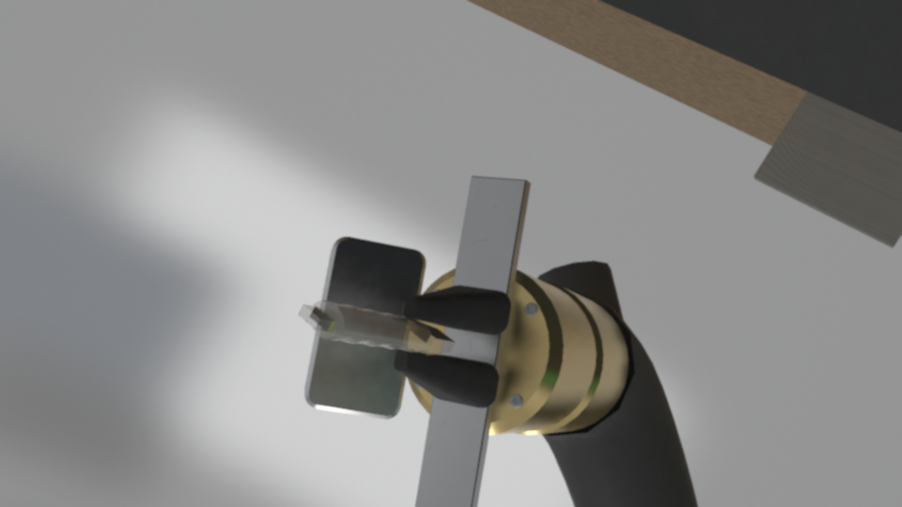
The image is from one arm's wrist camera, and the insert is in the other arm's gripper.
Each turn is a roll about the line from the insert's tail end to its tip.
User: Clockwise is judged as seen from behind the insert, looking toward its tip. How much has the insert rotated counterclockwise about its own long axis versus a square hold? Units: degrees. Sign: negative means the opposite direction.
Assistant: 24

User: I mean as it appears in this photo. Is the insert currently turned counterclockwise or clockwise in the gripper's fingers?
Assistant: clockwise

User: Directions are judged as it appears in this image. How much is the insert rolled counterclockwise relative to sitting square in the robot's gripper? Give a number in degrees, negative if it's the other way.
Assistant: -24

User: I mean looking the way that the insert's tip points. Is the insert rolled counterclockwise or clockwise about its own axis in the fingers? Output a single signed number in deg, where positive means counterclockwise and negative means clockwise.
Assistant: 24
